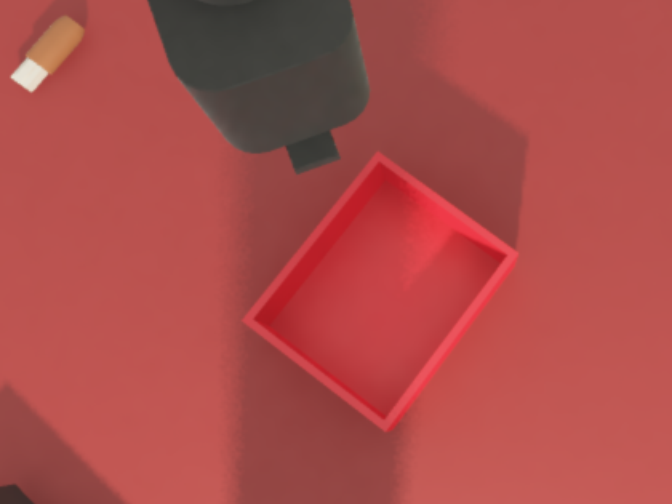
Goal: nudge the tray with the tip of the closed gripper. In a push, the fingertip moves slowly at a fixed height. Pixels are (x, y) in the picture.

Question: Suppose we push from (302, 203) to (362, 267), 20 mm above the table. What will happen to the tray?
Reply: It slides along with almost no turn.
